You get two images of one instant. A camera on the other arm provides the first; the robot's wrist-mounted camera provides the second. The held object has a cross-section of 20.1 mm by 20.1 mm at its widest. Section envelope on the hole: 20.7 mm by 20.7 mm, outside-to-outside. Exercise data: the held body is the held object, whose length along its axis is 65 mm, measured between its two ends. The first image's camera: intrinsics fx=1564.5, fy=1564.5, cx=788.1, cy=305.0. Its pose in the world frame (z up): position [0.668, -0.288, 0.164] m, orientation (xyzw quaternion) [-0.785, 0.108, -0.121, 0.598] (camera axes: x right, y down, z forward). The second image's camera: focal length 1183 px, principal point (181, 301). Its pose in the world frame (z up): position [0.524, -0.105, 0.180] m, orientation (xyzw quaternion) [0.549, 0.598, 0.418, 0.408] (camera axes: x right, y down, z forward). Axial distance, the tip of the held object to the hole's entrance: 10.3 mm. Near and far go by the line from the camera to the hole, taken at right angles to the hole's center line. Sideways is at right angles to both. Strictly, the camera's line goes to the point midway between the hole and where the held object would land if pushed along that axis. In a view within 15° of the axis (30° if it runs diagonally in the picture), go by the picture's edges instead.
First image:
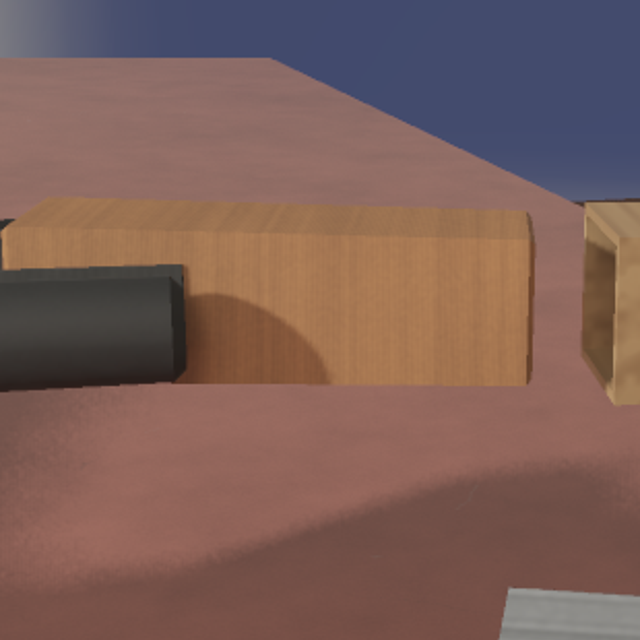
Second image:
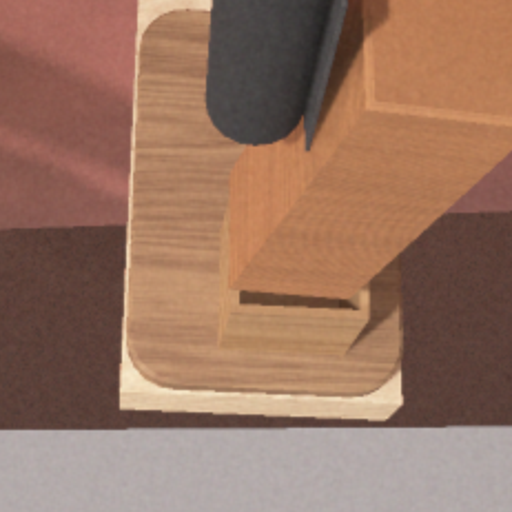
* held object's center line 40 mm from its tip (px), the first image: (229, 289)
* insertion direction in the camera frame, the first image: [0.95, -0.03, 0.32]
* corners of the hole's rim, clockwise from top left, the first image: (586, 214), (616, 246), (612, 391), (583, 348)
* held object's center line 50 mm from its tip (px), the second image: (399, 98)
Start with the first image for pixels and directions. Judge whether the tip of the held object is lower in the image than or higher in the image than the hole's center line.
higher
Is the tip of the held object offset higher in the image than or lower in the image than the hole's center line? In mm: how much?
higher, 1 mm
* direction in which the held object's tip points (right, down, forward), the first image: [0.98, 0.02, 0.20]
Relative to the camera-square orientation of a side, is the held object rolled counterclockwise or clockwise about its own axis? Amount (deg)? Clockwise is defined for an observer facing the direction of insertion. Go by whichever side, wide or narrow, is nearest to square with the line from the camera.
clockwise, 14 deg
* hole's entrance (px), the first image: (599, 300)
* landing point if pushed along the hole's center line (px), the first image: (604, 293)
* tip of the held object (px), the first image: (531, 295)
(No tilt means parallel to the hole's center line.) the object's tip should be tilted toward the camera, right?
no
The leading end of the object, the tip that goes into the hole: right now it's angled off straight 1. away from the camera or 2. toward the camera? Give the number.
2
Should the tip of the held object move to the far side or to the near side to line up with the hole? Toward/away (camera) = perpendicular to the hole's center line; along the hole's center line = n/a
far side
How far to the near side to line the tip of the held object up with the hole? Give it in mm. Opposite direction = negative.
-4
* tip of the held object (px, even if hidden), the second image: (287, 237)
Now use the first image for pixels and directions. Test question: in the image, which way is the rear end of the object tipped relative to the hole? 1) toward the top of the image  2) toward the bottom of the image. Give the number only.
1
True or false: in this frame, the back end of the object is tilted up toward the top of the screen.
True
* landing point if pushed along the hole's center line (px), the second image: (278, 259)
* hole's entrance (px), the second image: (299, 250)
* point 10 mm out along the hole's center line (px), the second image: (309, 229)
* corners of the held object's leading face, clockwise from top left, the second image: (233, 180), (339, 191), (342, 295), (232, 286)
